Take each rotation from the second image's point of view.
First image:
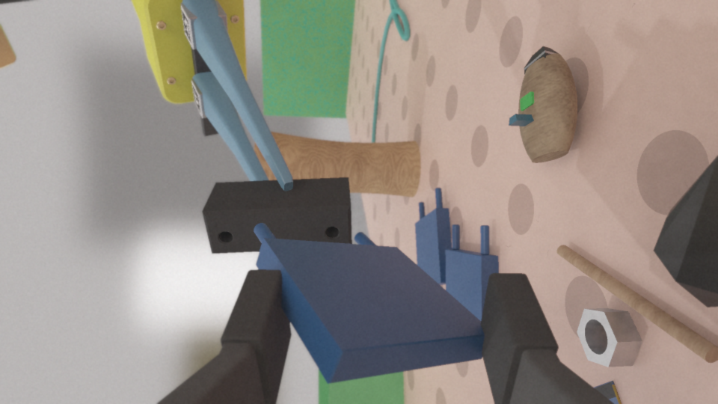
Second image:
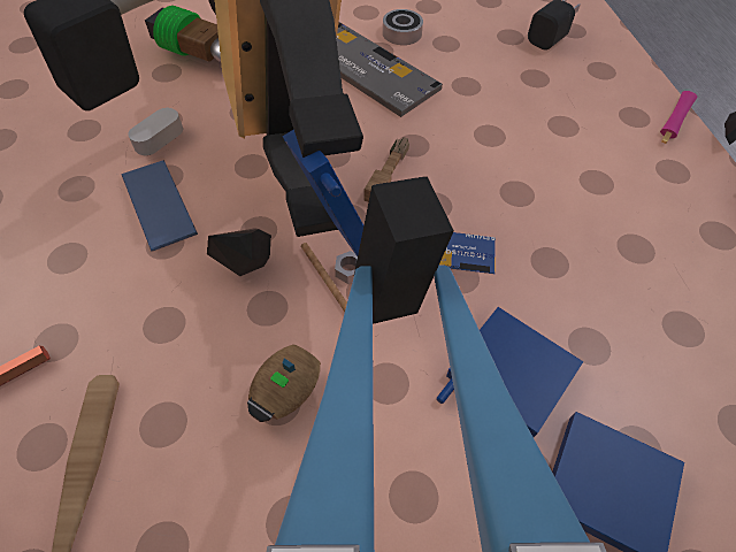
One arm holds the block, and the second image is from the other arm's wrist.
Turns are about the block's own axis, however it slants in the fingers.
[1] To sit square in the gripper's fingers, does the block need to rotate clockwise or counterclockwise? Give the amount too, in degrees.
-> clockwise, 24°
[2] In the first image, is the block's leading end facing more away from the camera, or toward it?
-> away
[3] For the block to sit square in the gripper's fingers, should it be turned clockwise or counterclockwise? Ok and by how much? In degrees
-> clockwise, 24°
